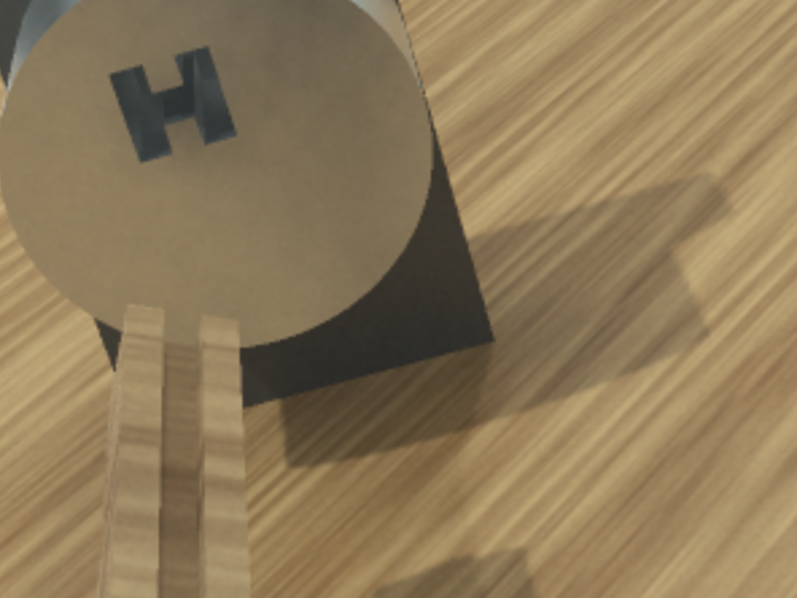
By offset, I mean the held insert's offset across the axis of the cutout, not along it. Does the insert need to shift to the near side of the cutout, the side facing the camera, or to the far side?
near
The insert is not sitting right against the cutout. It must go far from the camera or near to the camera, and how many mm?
Near to the camera, by 14.6 mm.
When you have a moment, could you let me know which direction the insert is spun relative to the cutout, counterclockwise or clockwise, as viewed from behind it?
Clockwise
